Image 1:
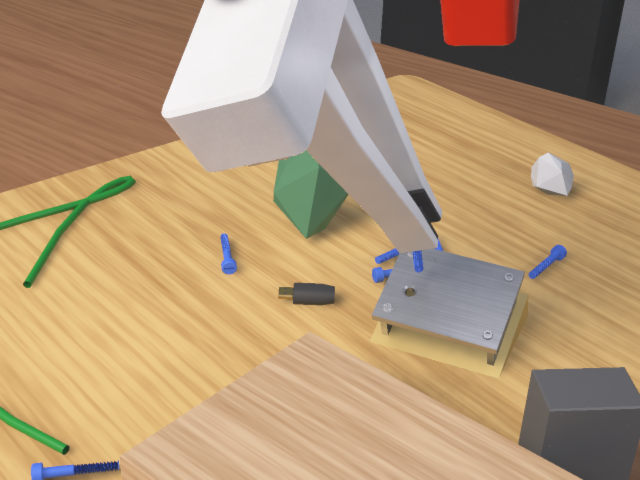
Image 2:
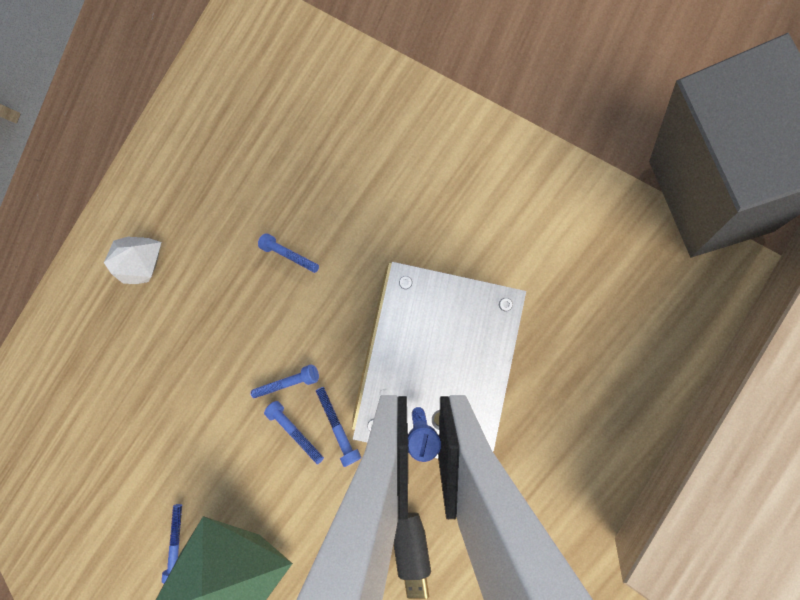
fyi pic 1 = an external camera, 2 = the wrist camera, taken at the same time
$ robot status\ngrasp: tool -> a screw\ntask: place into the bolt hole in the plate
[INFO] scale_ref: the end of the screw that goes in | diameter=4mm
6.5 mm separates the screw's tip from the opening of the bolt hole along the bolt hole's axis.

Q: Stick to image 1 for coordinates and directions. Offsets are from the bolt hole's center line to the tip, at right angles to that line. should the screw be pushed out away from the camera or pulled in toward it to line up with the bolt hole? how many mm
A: pulled in toward the camera, 7 mm
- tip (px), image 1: x=419, y=269
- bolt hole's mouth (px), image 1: x=409, y=290
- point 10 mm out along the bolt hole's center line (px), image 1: x=408, y=277
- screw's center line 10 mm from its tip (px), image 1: x=417, y=255
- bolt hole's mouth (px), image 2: x=441, y=420
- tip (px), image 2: x=418, y=413
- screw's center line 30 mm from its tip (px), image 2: x=423, y=444
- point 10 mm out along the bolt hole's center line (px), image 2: x=445, y=427
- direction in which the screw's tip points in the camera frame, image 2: [0.00, 0.02, 1.00]
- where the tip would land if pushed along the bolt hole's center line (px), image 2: x=417, y=408
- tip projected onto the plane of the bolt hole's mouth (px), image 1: x=419, y=277
